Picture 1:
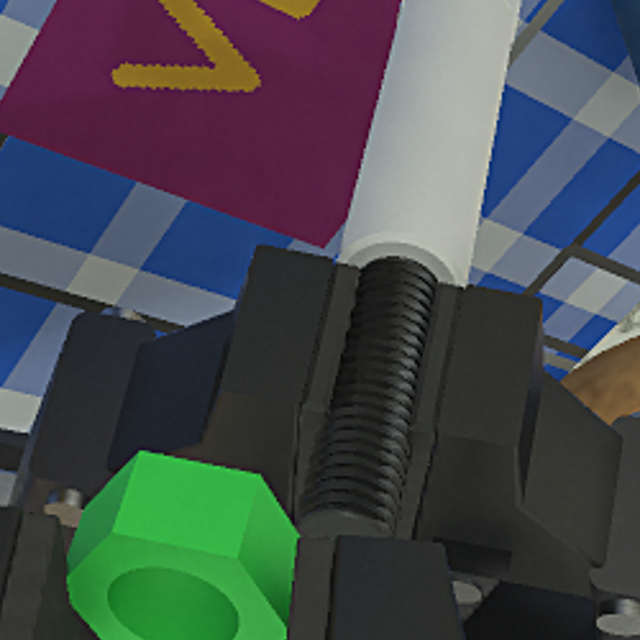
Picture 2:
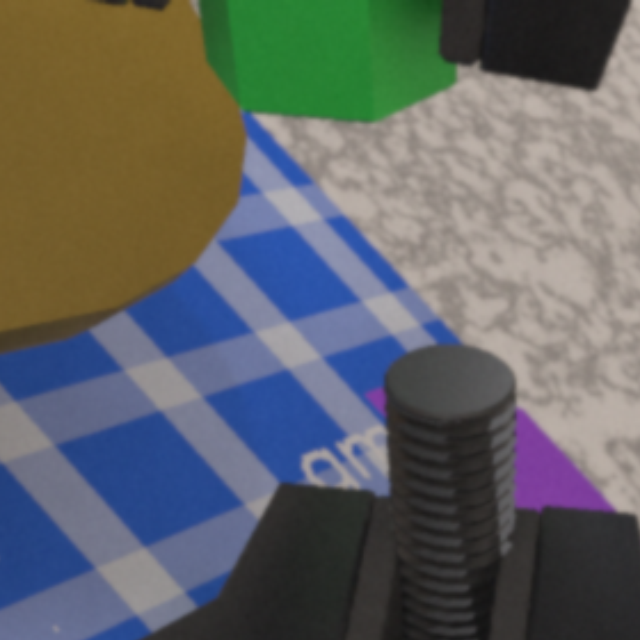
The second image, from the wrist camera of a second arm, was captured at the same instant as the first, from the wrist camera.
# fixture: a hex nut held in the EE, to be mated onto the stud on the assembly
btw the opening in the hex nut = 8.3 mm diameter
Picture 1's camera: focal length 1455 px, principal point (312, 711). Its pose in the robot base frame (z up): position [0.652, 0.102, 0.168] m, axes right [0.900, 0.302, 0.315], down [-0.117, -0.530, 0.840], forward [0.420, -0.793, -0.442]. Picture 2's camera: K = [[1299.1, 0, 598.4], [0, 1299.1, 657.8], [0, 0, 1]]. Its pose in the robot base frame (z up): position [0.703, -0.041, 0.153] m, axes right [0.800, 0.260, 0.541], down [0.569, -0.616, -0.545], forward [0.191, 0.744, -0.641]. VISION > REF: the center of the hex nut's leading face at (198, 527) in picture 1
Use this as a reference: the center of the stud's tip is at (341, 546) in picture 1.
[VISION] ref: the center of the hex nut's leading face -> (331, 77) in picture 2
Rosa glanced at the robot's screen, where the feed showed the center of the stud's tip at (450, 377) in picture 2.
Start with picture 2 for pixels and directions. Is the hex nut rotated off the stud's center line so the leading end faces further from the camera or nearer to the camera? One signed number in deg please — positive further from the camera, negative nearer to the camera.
-1

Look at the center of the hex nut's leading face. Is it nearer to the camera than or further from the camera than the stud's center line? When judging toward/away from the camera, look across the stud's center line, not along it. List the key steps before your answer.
Picture 2: leading end at (331, 77), stud at (450, 377)
Picture 1: leading end at (198, 527), stud at (341, 546)
Let g be the gap along the axis, d the offset away from picture 2's camera, and s the offset to the right in picture 2
s ≈ -6.0 mm
In picture 2 it looks 17.2 mm out along the axis: 0.84 g + 0.55 d + 0.03 s = 17.2
In picture 1 it looks 0.7 mm out along the axis: 0.78 g - 0.6 d - 0.14 s = 0.7
Solving: g = 11.1 mm, d = 14.7 mm
=> further
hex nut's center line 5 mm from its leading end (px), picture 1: (180, 588)
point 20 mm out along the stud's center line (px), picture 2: (444, 13)
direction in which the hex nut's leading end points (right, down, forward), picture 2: [-0.06, 0.71, 0.70]
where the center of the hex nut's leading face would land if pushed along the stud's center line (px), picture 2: (345, 252)
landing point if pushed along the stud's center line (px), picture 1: (235, 401)
